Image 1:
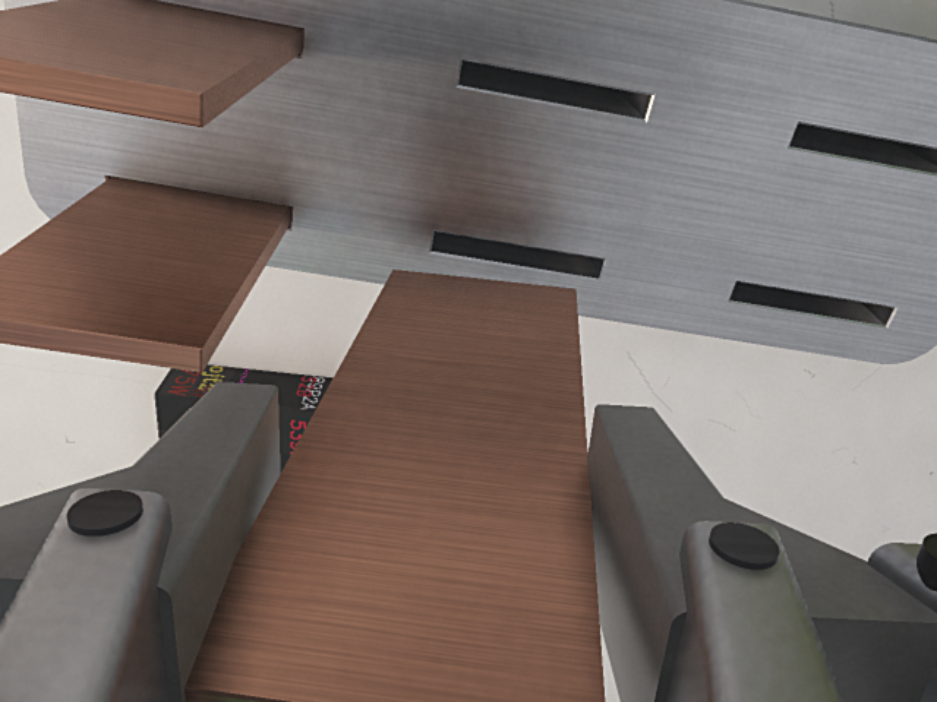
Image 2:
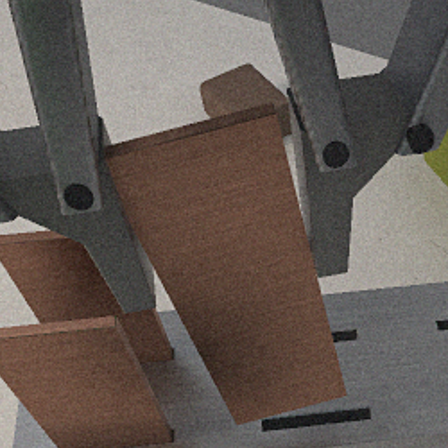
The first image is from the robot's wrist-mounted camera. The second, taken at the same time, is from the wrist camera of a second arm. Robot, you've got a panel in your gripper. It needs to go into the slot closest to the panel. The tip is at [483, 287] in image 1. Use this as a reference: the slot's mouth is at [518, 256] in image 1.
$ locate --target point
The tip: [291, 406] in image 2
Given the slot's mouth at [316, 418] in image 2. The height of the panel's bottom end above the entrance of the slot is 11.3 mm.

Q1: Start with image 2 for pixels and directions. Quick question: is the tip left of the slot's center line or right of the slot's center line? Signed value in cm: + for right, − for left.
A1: -0.6

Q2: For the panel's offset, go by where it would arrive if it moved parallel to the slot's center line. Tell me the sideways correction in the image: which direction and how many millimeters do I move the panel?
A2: Right, 6 mm

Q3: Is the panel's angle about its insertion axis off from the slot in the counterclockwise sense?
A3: Yes.

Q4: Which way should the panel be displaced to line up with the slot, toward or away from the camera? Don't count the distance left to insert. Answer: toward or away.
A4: away

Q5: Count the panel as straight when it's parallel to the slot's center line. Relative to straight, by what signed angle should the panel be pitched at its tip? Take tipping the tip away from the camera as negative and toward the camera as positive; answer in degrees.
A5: -2°

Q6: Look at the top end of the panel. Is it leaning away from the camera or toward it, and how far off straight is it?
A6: Away from the camera, 2 degrees

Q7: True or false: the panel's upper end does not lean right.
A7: true
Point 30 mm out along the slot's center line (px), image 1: [530, 335]
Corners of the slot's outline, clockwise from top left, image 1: [434, 231], [604, 260], [599, 279], [431, 251]
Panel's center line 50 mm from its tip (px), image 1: [444, 460]
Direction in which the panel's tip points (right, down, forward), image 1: [0.10, -0.45, 0.89]
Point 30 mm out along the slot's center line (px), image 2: [308, 354]
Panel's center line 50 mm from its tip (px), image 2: [239, 272]
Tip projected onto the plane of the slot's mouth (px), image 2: [295, 427]
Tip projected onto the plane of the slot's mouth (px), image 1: [481, 261]
